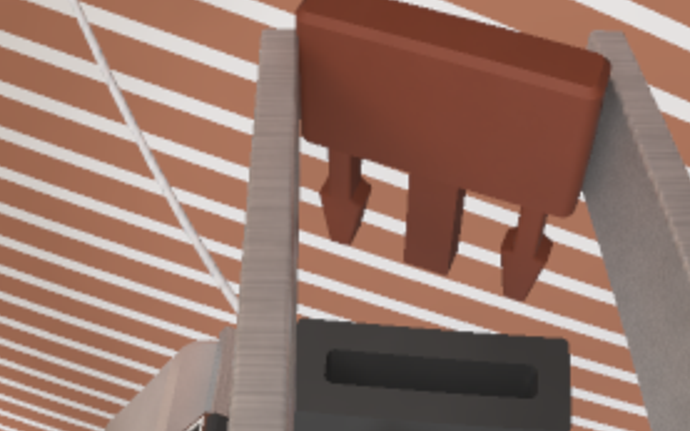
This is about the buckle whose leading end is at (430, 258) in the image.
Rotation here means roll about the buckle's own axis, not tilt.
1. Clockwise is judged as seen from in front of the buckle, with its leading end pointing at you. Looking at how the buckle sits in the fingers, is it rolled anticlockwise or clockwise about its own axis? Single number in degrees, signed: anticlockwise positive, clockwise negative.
+24
